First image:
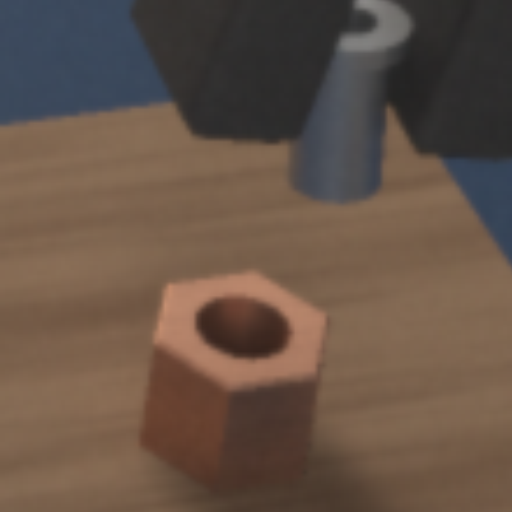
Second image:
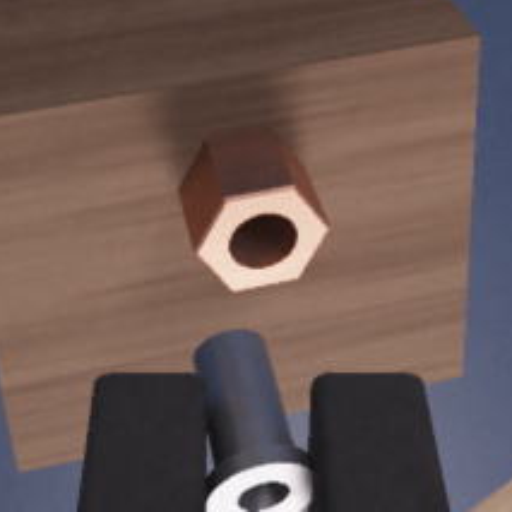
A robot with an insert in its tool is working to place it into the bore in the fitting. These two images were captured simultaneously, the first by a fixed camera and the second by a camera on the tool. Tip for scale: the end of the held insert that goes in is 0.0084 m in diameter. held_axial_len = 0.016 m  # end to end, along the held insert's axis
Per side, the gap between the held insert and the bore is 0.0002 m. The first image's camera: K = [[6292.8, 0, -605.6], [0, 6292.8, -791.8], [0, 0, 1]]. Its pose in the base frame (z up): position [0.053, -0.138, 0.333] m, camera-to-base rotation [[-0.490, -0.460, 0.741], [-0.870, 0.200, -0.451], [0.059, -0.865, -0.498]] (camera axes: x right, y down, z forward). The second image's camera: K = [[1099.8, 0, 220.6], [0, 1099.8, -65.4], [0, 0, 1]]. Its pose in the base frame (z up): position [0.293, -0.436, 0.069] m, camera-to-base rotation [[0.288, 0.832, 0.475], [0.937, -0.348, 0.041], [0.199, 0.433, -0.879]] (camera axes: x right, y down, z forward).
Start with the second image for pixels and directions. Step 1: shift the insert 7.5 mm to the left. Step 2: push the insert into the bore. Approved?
Not yet. That move goes the wrong way. Swing the insert's tail end 9 degrees nearer to the camera, pivoting on its tip. Shift the insert 7.5 mm to the right. Then guide it straight in.
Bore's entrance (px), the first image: (243, 327)
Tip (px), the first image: (333, 180)
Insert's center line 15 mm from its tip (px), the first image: (346, 31)
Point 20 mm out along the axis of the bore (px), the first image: (271, 151)
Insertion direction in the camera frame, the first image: [-0.06, 0.87, 0.50]
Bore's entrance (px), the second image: (263, 241)
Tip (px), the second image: (229, 353)
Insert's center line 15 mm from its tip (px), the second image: (261, 485)
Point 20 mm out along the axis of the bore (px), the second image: (307, 369)
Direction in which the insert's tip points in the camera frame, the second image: [-0.20, -0.57, 0.80]
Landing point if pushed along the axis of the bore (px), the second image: (205, 261)
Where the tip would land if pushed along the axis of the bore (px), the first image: (312, 306)
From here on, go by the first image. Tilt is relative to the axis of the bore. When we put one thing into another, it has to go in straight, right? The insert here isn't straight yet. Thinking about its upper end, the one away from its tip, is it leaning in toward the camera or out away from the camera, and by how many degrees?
Out away from the camera, 8 degrees.
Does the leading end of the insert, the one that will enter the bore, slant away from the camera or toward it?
toward
